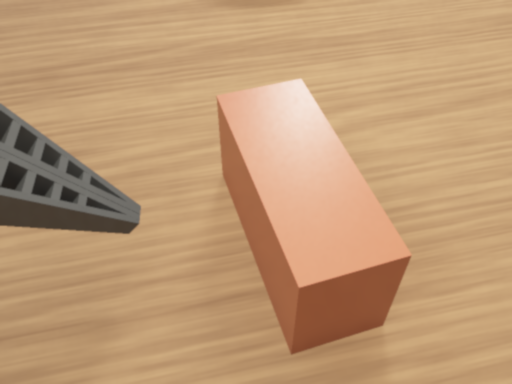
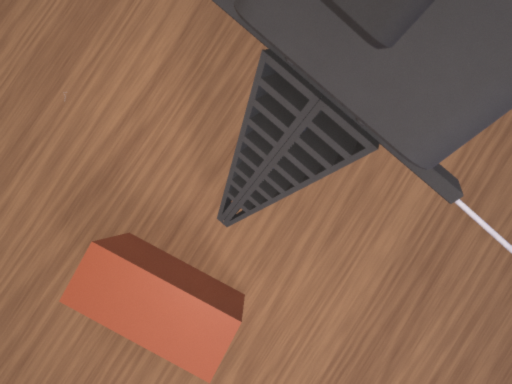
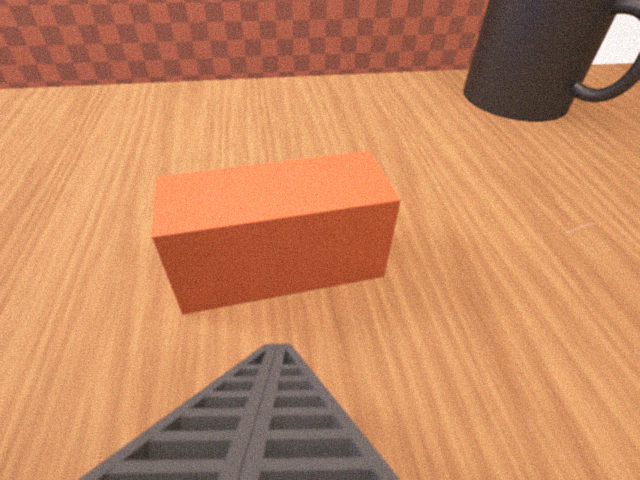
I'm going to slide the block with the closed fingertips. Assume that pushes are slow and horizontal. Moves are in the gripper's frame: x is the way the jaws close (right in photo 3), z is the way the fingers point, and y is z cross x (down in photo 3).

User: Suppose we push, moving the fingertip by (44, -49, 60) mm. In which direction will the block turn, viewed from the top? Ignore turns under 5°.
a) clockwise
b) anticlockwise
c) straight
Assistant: b

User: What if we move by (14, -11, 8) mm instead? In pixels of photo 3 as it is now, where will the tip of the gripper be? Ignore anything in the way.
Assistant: (319, 315)

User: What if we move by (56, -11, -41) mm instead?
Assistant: (507, 376)
